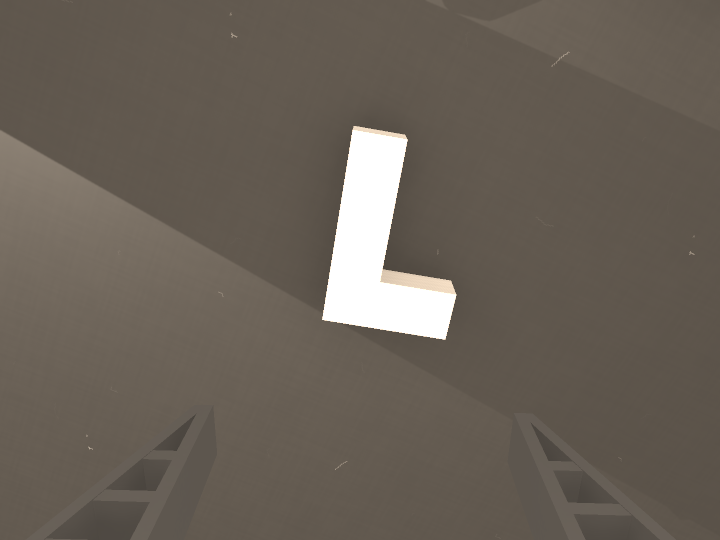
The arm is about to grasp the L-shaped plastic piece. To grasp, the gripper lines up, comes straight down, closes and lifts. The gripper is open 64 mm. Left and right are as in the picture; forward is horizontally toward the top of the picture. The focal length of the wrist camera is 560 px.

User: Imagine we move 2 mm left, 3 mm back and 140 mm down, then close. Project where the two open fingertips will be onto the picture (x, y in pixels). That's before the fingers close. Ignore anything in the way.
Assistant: (293, 248) and (433, 251)

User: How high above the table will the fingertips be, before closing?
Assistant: 10 mm

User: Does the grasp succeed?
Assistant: Yes

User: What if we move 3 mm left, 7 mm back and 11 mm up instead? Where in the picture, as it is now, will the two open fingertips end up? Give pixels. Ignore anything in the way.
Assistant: (191, 489) and (507, 497)

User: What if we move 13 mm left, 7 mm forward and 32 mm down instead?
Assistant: (197, 333) and (437, 339)

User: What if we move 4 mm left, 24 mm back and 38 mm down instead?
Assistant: (243, 421) and (460, 427)

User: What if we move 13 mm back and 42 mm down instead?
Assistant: (255, 380) and (473, 386)

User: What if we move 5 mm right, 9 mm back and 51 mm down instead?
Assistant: (278, 355) and (486, 360)

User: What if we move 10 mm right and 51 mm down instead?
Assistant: (291, 327) and (502, 333)
